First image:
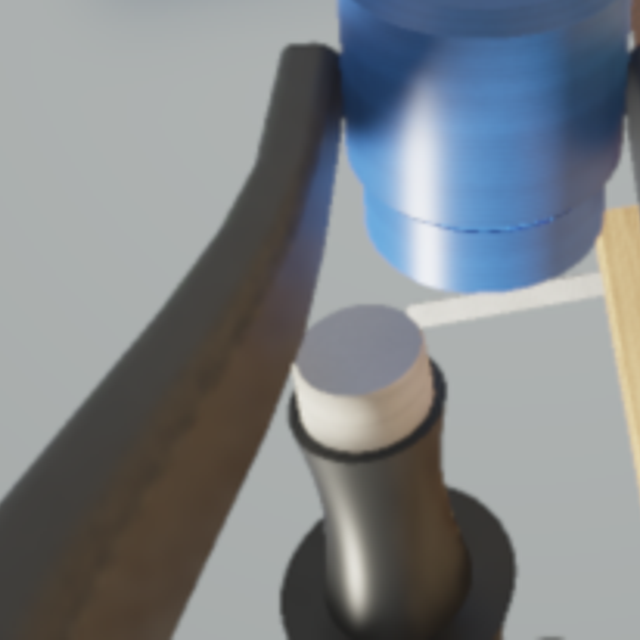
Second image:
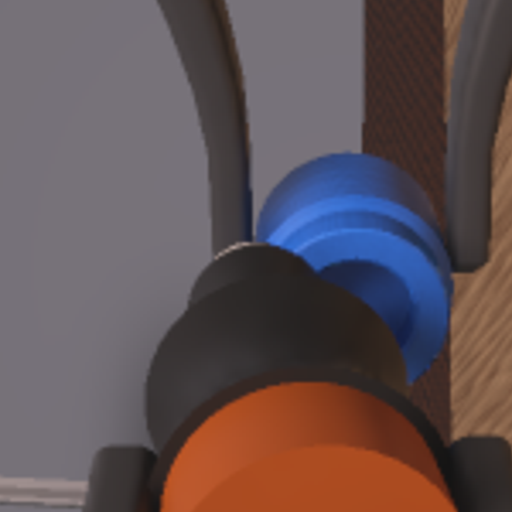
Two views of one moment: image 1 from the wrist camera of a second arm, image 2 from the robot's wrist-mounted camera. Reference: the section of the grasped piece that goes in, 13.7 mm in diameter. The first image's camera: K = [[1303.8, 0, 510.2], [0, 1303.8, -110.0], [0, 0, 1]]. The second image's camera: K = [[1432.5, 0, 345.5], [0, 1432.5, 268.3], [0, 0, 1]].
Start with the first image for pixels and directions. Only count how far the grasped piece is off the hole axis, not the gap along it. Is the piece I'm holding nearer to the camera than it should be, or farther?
It's nearer than it should be.

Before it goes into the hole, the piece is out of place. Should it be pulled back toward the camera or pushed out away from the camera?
Pushed out

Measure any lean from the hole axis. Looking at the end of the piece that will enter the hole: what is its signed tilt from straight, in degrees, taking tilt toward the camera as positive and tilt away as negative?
-3°

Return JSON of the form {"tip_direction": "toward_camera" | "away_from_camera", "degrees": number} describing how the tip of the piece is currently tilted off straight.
{"tip_direction": "away_from_camera", "degrees": 3}

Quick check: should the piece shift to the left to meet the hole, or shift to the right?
It should shift to the right.

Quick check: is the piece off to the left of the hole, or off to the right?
It's off to the left.

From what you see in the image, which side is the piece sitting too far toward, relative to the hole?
The left

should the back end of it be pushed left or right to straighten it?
left

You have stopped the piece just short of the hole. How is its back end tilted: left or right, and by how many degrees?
Right, 5°
